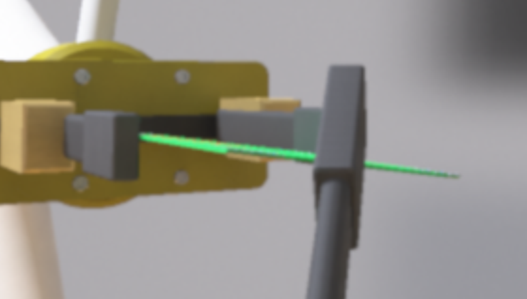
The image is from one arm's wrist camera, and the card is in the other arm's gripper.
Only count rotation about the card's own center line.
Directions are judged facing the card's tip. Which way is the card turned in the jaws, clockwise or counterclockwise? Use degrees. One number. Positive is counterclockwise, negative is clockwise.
-8

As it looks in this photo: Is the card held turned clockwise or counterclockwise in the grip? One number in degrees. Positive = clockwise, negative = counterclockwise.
8

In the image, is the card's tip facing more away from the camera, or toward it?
toward

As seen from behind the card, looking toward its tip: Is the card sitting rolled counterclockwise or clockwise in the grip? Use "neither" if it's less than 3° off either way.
counterclockwise
